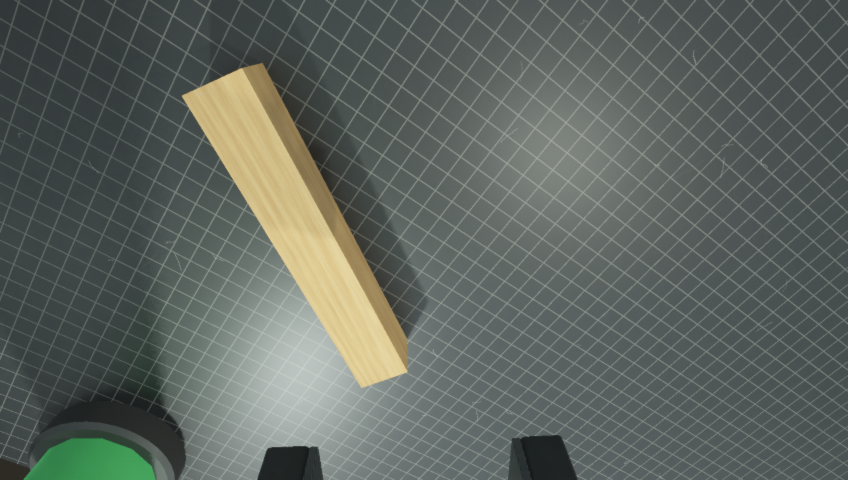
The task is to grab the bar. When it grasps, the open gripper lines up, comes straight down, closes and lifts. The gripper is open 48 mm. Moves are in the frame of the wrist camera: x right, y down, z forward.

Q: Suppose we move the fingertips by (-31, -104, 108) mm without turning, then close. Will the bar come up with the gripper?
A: No.

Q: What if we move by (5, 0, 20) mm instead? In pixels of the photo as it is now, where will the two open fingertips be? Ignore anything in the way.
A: (353, 441) and (510, 434)
